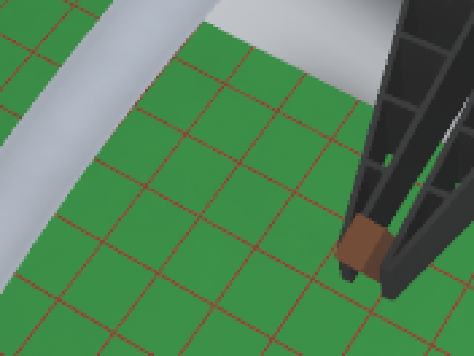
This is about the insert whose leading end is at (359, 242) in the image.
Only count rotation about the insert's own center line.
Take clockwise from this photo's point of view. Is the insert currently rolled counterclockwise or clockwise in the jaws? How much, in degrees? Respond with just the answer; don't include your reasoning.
5° clockwise

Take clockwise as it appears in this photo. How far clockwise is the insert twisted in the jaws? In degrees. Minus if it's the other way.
+5
